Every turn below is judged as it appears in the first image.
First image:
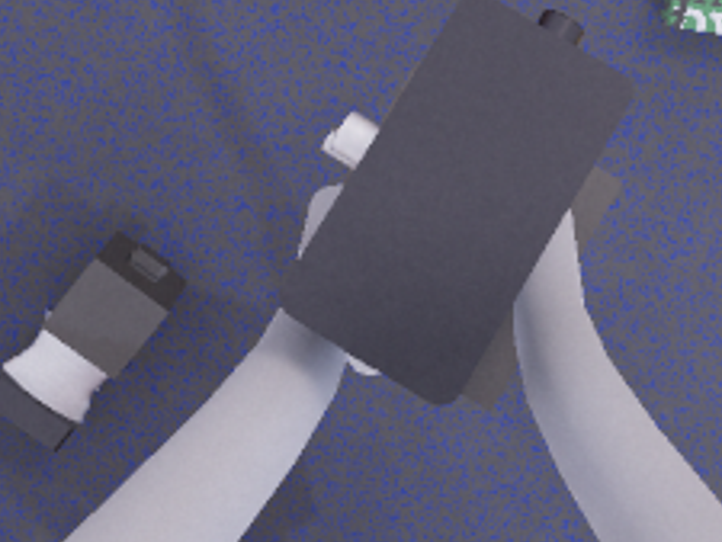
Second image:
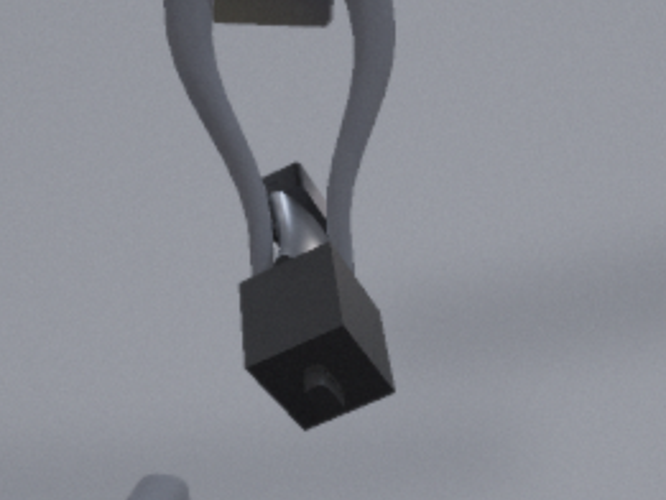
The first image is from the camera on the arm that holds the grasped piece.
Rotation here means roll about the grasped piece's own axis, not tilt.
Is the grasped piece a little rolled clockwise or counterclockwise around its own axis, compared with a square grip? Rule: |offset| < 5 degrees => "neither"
clockwise

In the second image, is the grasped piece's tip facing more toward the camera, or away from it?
toward

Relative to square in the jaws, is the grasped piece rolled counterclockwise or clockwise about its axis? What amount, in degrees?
clockwise, 28 degrees
